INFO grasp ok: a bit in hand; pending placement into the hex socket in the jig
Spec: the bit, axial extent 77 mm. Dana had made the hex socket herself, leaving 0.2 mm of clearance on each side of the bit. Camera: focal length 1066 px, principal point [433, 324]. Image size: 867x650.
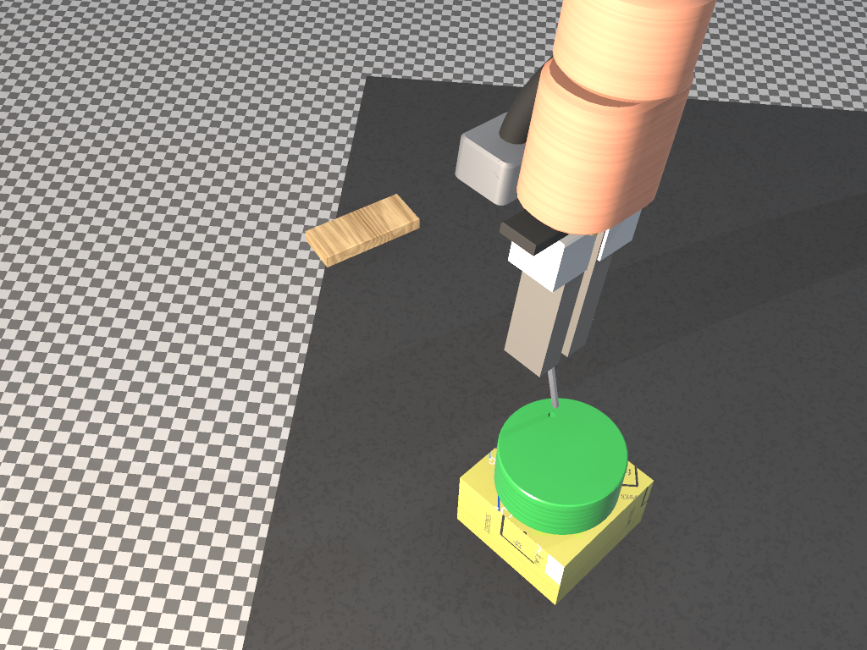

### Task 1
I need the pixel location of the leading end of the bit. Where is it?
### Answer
[555, 405]

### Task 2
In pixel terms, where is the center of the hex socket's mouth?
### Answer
[551, 415]

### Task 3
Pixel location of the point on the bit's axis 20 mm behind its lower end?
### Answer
[553, 388]

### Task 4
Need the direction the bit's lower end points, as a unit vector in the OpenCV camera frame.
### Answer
[0.15, 0.53, 0.84]

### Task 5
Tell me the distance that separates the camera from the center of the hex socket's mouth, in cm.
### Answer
58.6 cm

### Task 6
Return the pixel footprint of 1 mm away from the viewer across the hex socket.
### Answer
1.5

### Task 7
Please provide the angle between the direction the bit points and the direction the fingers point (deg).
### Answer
20

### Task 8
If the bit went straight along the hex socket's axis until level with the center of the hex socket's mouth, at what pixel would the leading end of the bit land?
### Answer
[554, 413]

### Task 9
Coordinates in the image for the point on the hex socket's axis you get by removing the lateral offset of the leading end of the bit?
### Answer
[552, 407]

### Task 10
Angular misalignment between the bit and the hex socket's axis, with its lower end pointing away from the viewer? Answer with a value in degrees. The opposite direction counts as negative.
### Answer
11

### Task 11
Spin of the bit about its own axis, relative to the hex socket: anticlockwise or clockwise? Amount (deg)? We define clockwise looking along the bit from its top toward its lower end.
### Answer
Unclear from this view: probably between 19° clockwise and 23° anticlockwise. A closer look or another angle would help.
